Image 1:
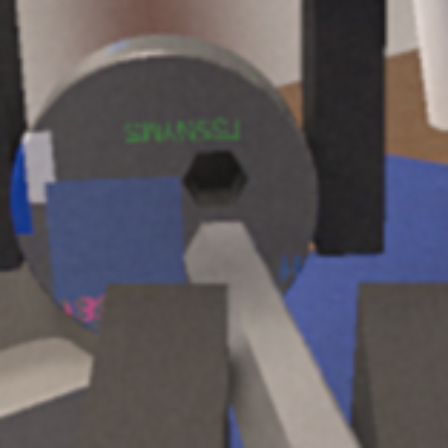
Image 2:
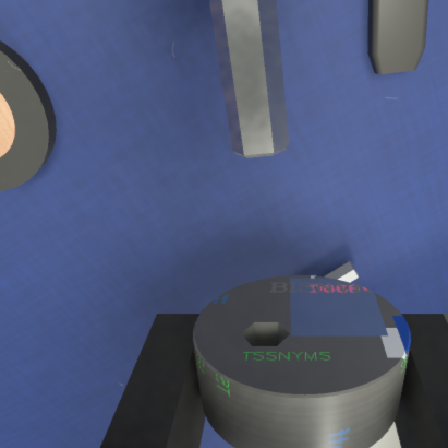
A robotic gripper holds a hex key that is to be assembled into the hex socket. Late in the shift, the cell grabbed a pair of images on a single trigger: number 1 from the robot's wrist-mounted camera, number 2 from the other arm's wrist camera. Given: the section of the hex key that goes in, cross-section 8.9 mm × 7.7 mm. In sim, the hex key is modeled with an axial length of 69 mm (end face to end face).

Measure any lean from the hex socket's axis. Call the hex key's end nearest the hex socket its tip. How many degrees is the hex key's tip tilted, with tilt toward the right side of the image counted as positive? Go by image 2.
5.6°
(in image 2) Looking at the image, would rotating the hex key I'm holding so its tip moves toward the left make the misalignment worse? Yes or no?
No
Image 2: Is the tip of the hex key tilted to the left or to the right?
The tip is tilted to the right.
